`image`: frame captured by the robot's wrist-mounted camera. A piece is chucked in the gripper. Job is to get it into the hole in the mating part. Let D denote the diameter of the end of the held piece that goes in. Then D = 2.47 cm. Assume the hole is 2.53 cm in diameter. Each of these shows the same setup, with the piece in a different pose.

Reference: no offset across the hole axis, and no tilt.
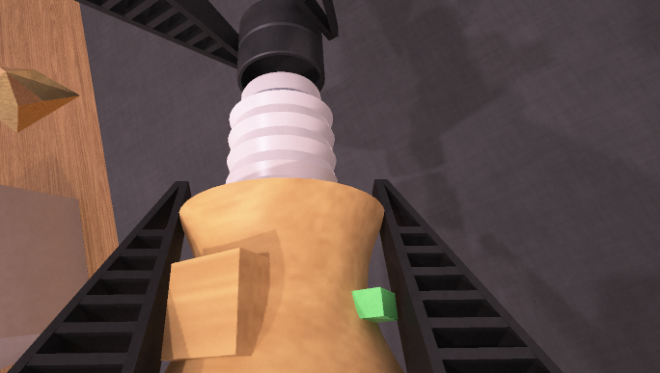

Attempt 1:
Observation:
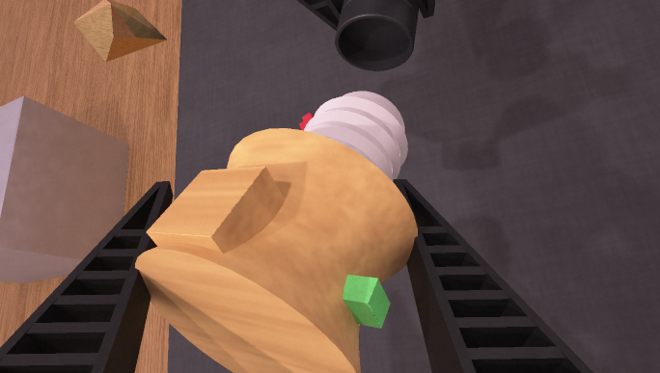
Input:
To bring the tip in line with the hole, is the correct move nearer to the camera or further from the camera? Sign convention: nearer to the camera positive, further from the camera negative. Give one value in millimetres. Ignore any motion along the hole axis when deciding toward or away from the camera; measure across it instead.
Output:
0.3
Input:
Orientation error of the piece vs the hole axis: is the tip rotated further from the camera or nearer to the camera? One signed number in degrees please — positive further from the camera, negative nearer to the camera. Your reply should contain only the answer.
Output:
17
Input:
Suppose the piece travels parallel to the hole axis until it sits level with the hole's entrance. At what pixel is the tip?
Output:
(381, 47)
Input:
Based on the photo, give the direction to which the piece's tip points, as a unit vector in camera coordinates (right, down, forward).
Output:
[0.46, -0.64, 0.62]

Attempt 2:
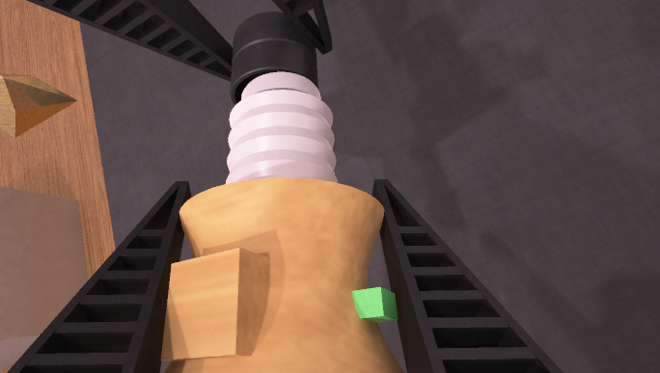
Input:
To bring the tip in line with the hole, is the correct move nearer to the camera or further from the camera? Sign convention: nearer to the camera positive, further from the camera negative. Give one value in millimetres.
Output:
-2.1
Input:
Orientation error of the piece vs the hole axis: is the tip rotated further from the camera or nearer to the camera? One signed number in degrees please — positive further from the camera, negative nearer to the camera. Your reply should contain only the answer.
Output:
0
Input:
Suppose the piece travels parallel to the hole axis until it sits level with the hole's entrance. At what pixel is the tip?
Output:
(281, 93)
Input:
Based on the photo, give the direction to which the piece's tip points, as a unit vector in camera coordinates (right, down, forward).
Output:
[-0.01, -0.89, 0.46]

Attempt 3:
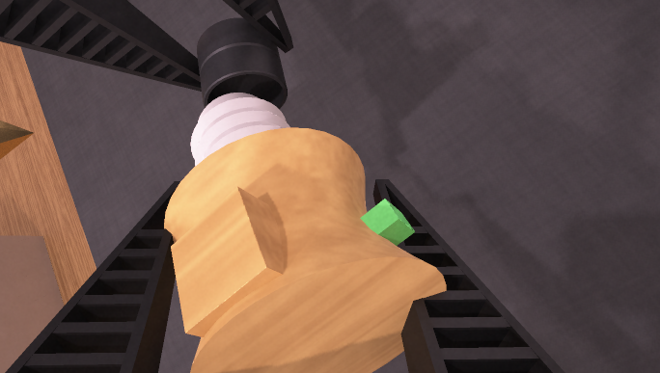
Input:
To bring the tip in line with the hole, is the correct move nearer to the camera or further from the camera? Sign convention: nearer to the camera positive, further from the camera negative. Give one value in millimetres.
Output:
3.8
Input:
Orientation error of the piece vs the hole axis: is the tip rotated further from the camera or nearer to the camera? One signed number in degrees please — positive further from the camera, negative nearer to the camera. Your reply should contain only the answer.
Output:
19
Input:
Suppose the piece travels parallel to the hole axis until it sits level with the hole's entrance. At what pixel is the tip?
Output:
(231, 109)
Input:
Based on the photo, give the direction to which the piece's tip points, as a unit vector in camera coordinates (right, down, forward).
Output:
[-0.32, -0.64, 0.70]

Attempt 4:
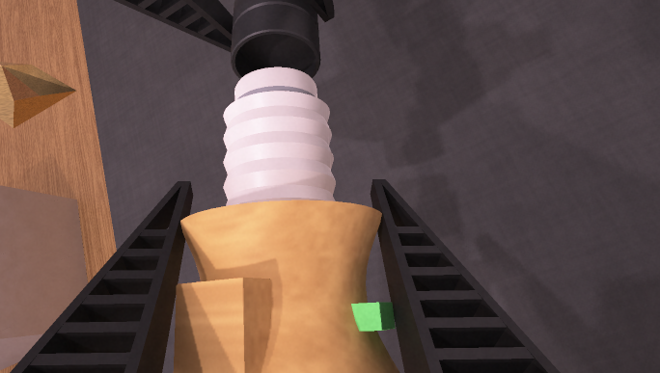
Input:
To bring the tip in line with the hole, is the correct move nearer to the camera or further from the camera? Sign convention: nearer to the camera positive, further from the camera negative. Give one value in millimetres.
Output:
-0.1
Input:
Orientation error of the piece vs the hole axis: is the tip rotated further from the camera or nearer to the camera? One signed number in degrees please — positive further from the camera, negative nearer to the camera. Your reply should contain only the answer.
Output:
-10
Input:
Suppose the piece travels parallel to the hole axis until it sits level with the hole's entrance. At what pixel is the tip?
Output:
(275, 63)
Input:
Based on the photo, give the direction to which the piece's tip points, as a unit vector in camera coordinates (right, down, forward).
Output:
[-0.04, -0.95, 0.31]

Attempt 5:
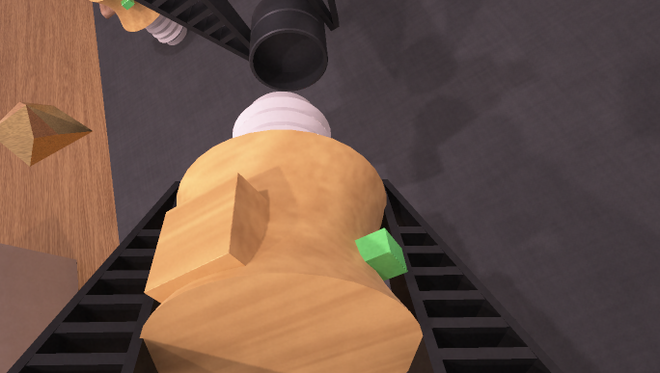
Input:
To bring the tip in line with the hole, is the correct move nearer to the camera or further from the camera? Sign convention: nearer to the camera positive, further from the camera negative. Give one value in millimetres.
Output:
5.9
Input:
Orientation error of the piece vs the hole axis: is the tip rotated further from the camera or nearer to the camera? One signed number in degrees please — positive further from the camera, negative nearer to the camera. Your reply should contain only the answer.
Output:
12
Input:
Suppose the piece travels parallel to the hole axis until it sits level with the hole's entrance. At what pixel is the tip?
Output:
(281, 75)
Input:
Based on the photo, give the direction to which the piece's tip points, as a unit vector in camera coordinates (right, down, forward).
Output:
[-0.01, -0.66, 0.75]

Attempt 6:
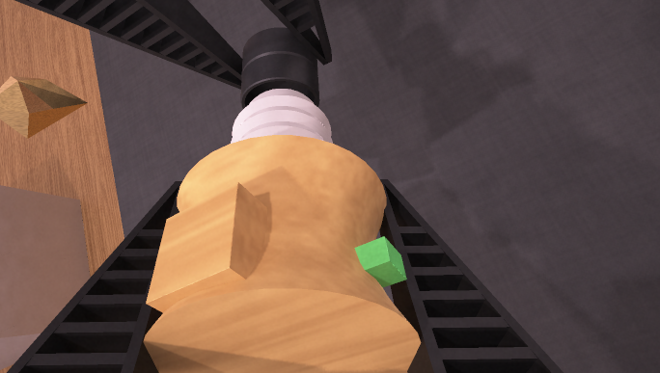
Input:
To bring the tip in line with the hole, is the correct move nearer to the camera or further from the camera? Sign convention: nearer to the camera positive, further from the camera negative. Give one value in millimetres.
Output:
-6.4
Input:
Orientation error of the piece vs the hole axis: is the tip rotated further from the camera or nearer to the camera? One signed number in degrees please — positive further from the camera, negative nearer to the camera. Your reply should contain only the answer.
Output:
19
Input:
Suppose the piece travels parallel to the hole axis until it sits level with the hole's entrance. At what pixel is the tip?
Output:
(281, 92)
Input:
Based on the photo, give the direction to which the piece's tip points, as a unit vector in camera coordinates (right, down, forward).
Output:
[-0.01, -0.69, 0.72]

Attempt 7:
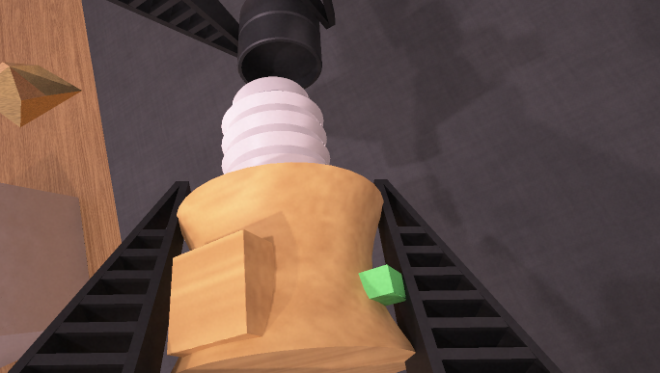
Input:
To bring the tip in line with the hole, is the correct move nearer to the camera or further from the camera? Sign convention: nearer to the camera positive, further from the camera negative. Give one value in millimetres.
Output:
1.4
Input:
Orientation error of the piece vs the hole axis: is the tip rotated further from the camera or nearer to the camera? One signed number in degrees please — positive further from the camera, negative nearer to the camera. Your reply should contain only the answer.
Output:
6
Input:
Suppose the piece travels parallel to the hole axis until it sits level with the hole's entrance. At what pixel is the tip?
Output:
(271, 72)
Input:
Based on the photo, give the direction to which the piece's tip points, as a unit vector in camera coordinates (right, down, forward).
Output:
[-0.09, -0.83, 0.55]
